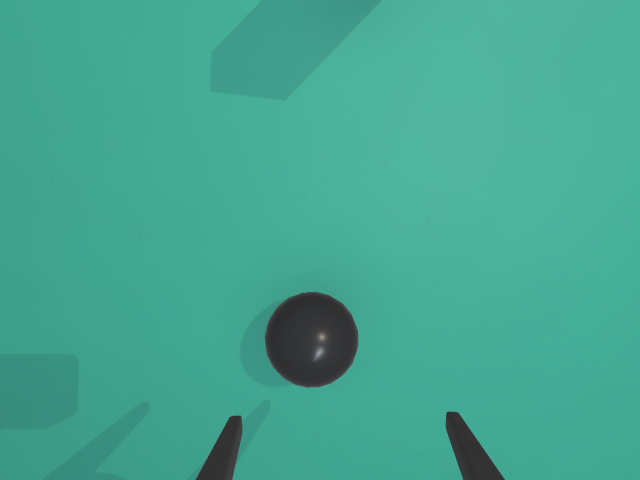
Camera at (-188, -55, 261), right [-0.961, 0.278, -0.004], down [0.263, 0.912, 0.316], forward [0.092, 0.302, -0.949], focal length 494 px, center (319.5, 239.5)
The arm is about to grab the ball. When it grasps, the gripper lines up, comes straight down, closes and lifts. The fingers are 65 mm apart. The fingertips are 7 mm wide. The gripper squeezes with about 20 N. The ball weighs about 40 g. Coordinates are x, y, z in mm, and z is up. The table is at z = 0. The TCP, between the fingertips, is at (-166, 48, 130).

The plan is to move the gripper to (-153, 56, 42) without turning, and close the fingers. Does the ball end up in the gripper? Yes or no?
No

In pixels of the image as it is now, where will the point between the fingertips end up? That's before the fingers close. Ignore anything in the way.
(315, 323)

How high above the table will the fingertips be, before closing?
42 mm

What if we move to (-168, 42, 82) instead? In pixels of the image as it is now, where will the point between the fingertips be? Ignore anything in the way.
(341, 330)

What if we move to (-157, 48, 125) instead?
(317, 417)

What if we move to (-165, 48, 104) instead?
(338, 374)

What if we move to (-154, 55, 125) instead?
(314, 436)
